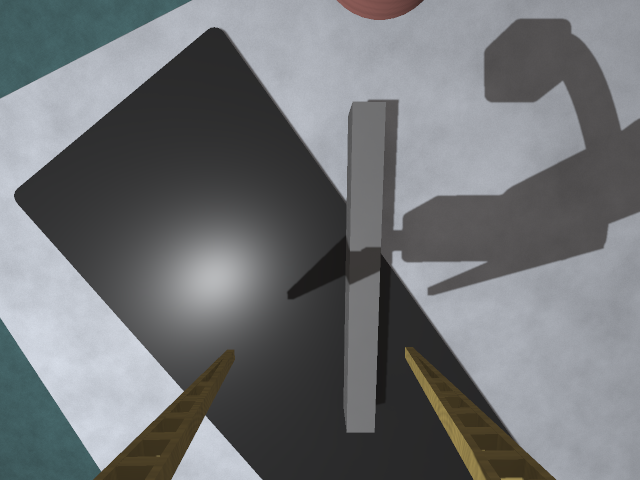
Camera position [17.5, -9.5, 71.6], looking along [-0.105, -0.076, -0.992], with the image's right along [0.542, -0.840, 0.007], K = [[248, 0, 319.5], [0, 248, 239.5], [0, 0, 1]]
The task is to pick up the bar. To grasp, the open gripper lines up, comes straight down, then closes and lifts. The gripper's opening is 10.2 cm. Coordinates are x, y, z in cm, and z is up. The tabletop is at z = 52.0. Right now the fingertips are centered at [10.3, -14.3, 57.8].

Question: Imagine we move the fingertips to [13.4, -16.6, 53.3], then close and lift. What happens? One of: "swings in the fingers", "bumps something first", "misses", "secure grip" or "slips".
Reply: secure grip

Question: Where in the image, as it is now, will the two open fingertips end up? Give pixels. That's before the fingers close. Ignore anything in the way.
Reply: [300, 303] and [431, 301]
